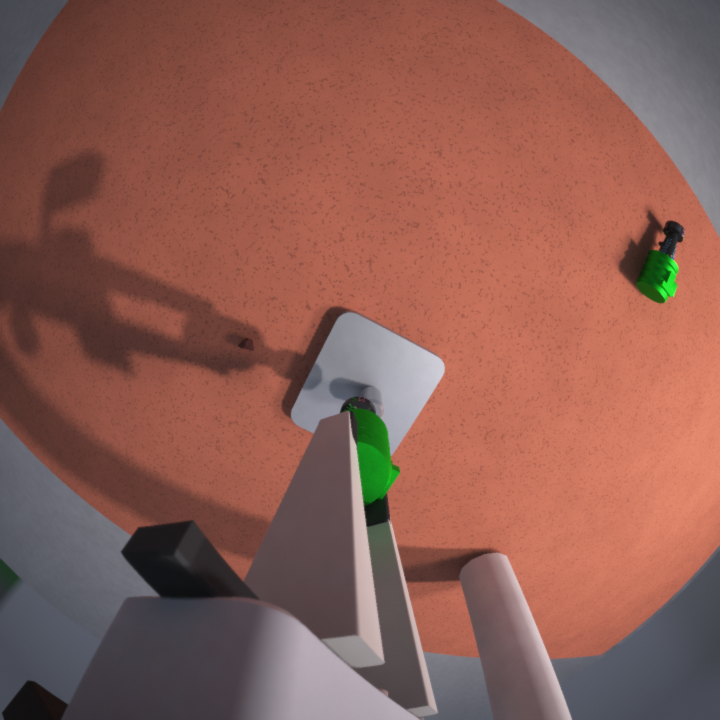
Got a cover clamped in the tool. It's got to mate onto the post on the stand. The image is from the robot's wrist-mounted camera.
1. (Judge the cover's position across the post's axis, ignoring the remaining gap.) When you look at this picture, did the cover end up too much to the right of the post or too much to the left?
left
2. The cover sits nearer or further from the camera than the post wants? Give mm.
Nearer, 6.0 mm.
